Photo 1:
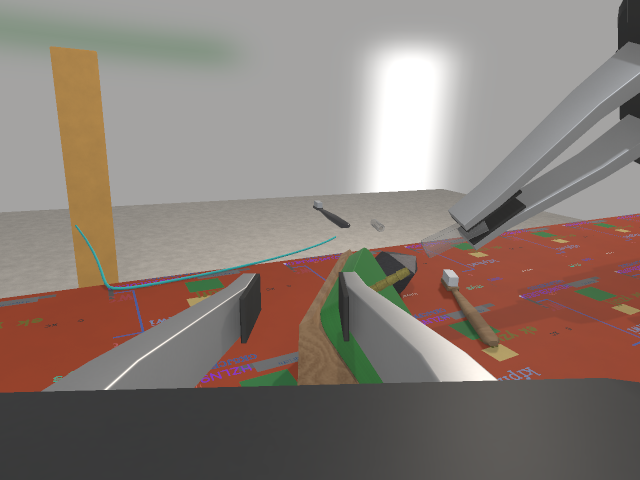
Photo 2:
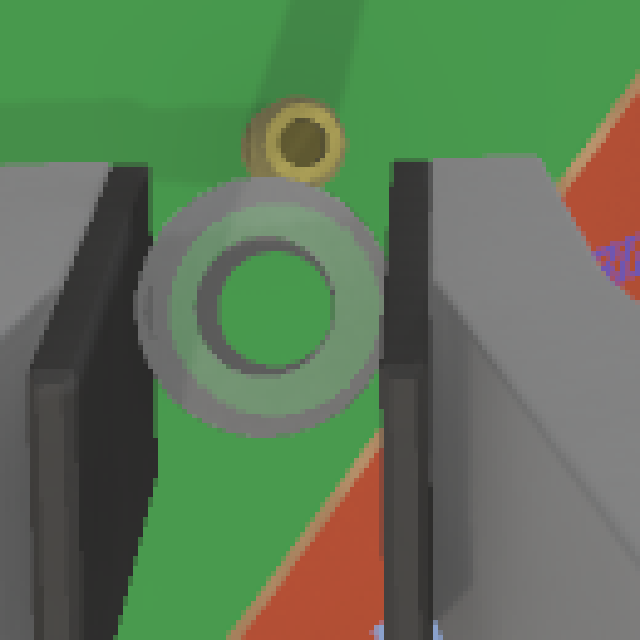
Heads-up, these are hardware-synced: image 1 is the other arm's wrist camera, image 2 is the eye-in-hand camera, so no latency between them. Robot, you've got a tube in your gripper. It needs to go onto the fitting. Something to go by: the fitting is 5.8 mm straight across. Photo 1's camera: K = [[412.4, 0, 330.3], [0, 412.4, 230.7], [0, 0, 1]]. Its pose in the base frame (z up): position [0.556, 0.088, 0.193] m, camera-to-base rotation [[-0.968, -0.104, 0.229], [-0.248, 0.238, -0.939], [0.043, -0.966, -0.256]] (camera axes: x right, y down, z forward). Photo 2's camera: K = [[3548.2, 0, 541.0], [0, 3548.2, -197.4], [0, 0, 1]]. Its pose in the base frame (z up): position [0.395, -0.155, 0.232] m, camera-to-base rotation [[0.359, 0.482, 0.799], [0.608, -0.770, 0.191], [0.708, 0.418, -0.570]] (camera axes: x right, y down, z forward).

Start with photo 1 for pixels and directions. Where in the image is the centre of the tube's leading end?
(425, 249)
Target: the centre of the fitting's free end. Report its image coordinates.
(408, 270)
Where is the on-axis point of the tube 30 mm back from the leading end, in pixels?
(473, 225)
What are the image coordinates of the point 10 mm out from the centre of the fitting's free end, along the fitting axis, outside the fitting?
(423, 262)
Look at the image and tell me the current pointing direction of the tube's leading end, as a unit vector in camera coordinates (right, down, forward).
[-0.84, 0.45, 0.29]
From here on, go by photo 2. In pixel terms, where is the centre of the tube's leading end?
(275, 309)
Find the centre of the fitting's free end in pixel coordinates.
(303, 142)
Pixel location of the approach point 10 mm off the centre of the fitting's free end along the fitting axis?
(310, 140)
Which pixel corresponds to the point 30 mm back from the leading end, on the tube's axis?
(267, 307)
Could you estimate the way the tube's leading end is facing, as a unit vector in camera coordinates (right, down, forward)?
[-0.06, 0.14, 0.99]
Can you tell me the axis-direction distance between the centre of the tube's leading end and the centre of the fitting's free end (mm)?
13.5 mm
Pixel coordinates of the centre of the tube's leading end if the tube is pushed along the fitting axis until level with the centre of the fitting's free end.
(267, 301)
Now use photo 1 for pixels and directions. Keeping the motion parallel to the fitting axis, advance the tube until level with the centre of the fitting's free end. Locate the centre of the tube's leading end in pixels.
(405, 260)
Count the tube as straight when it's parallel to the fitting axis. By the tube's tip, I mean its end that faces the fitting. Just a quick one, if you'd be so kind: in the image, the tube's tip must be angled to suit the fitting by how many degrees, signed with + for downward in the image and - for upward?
+3°
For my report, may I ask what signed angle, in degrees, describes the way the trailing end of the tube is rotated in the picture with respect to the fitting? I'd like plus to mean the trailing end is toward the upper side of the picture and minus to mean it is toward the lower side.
-3°
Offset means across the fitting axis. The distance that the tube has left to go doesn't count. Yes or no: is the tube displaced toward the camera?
No
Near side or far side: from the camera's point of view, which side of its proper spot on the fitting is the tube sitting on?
Far side
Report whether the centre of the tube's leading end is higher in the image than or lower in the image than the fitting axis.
Higher
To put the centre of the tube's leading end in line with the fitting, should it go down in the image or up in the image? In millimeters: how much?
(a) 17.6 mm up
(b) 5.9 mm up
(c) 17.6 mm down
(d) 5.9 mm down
d
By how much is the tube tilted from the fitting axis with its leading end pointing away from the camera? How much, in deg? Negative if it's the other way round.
-1
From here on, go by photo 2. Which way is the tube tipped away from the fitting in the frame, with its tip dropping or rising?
dropping
